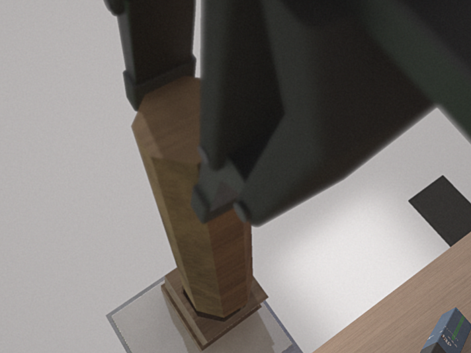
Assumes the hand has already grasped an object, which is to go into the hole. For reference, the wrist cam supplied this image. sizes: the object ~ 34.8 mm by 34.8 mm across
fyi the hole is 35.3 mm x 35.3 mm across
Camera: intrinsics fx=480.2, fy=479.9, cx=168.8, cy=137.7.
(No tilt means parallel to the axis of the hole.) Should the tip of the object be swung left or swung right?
It should be swung left.

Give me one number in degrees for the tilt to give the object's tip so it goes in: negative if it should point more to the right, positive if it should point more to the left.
+8.5°

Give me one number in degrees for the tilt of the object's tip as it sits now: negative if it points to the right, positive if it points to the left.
-8.5°

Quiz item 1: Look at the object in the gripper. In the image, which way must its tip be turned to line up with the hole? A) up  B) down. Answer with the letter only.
A

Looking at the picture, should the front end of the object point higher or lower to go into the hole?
higher
